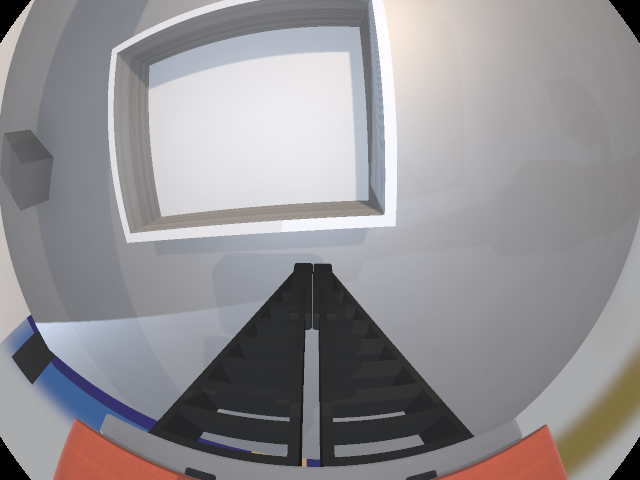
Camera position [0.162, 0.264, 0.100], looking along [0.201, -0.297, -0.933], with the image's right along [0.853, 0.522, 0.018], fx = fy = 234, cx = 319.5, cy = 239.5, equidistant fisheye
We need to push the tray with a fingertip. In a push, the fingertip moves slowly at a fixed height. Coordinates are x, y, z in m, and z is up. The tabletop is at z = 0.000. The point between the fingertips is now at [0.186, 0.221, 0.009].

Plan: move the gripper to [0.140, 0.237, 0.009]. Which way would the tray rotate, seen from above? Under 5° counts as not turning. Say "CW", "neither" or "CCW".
CW

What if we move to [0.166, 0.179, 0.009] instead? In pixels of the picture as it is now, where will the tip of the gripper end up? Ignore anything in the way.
[237, 313]
